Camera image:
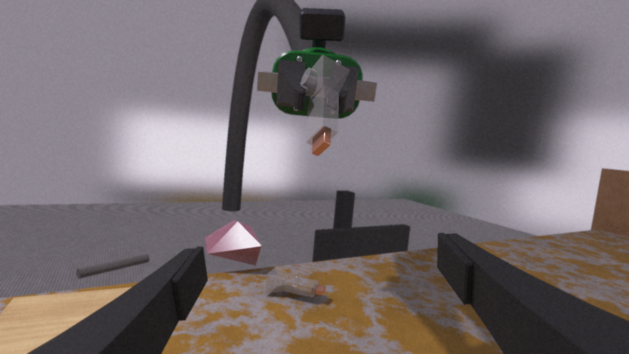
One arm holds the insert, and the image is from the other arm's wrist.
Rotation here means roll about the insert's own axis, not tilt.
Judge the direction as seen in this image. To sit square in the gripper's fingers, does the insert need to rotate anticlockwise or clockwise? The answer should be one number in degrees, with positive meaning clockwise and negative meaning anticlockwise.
-27
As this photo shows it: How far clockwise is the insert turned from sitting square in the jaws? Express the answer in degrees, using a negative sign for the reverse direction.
27
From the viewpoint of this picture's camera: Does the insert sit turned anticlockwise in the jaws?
No
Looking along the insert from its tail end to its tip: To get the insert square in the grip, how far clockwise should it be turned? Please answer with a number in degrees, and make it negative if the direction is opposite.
27
